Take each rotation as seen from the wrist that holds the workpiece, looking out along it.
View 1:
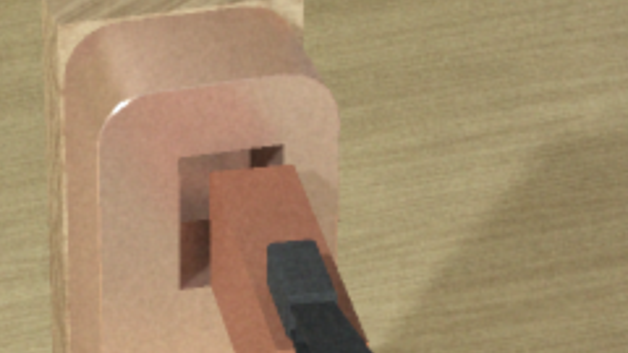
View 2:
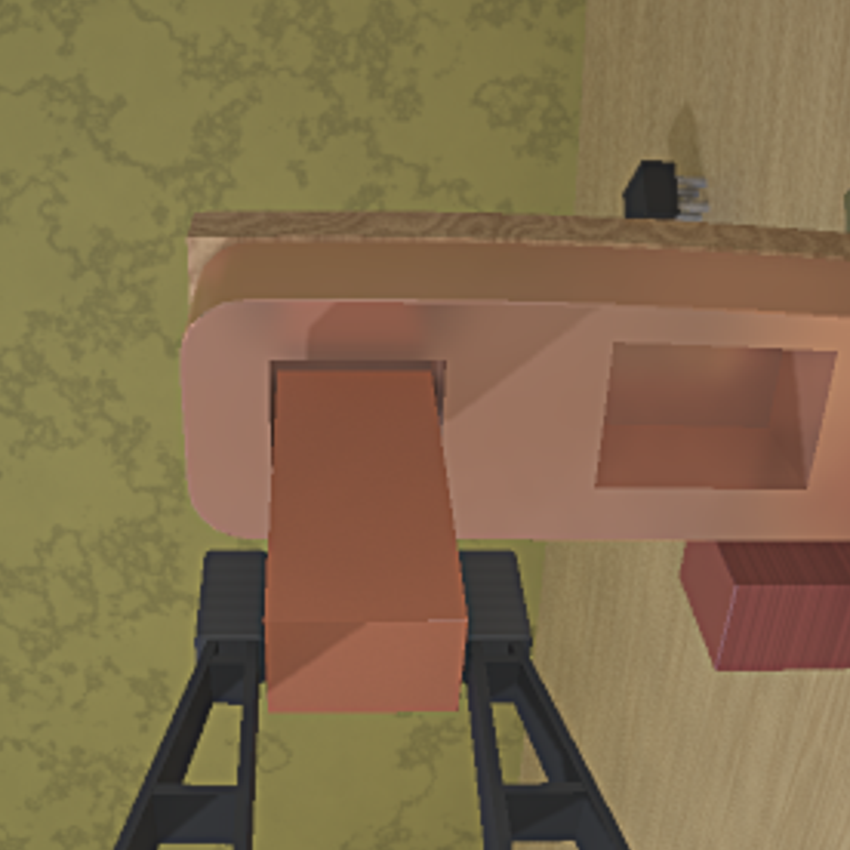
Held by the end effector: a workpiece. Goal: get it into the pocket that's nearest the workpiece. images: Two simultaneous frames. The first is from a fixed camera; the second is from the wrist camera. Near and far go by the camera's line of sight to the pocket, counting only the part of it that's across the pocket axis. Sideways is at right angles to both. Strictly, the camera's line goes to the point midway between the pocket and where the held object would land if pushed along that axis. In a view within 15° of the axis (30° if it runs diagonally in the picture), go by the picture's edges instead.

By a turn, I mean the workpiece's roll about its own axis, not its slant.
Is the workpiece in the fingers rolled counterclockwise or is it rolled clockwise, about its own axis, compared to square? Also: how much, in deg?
0.0°
